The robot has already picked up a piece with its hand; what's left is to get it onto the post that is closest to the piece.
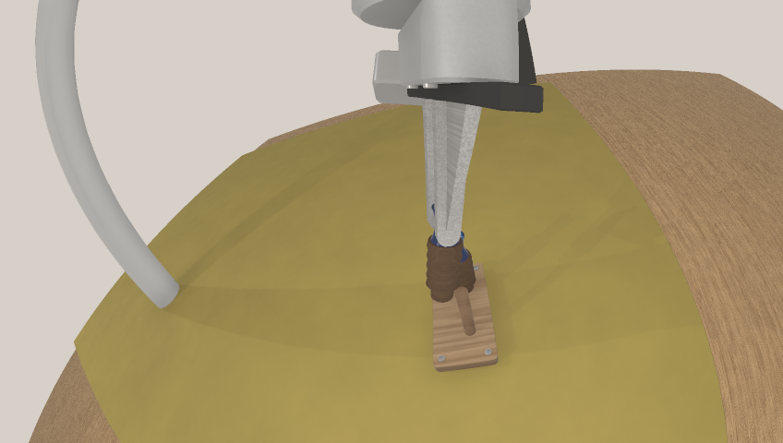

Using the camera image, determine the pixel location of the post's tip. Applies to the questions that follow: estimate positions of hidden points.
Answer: (461, 292)
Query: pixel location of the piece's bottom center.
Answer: (441, 295)
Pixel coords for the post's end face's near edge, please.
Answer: (462, 297)
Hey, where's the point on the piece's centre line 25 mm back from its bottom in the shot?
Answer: (444, 255)
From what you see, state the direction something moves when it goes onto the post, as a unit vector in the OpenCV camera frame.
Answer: [0.31, 0.77, 0.56]
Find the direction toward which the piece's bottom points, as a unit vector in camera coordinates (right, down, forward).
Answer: [0.04, 0.90, 0.43]
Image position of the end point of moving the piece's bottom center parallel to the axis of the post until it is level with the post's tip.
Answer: (443, 299)
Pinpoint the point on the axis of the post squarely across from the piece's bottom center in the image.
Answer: (460, 288)
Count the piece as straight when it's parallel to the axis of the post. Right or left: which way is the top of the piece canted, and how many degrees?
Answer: Right, 16.1 degrees
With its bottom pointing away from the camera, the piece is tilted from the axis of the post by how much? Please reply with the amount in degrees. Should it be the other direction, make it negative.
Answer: -9.8
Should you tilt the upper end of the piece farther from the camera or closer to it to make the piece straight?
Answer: closer
